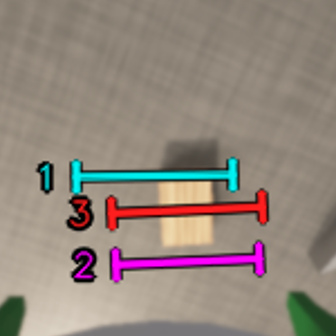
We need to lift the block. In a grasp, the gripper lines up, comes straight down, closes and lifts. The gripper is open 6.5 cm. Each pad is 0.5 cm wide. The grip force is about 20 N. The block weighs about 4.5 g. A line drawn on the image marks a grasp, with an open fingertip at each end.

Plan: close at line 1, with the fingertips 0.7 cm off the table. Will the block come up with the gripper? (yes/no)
no
